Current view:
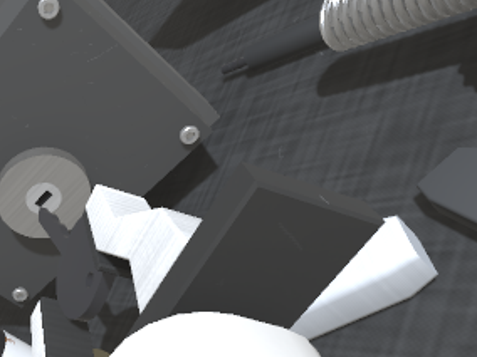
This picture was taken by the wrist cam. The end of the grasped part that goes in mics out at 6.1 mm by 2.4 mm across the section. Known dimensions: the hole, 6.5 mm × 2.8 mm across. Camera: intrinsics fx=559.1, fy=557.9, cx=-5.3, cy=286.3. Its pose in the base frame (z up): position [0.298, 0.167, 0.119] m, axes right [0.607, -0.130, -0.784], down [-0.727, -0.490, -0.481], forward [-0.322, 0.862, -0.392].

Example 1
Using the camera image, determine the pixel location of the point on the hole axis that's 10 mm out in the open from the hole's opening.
[45, 214]
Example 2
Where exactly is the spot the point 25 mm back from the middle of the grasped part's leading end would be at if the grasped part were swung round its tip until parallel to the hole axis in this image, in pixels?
[48, 255]
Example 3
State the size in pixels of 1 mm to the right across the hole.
3.0
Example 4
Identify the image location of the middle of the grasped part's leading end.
[42, 210]
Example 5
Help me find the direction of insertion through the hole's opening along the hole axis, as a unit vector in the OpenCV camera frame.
[-0.01, -0.63, 0.78]
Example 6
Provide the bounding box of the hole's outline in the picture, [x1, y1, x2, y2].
[34, 189, 53, 207]
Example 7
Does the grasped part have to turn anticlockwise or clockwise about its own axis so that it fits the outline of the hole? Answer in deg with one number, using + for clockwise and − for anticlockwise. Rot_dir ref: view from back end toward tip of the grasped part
20
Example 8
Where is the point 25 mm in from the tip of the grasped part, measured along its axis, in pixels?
[64, 239]
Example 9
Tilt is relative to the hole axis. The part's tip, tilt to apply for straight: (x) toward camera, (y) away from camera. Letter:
x
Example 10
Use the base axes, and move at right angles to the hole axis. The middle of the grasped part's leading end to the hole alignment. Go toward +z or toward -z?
-z
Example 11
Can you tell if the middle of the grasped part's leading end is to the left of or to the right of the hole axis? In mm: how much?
Left, 0.8 mm
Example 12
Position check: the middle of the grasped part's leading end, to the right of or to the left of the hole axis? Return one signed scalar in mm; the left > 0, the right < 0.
0.8
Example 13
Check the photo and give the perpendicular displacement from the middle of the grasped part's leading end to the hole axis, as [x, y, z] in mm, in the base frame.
[0.0, 0.0, -1.3]
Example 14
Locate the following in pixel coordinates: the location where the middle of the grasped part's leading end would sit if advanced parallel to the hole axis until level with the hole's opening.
[40, 196]
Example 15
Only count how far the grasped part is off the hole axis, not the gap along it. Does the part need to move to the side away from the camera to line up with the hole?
Yes
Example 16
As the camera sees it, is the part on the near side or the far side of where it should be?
the near side
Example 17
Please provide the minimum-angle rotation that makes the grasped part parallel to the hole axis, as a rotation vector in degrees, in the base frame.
[-1, 0, -15]
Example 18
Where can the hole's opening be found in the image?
[43, 198]
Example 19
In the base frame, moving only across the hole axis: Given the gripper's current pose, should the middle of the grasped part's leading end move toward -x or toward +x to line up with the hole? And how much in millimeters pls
0.0 mm
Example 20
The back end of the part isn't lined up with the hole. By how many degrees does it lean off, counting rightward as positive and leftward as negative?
+12°
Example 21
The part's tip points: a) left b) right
a
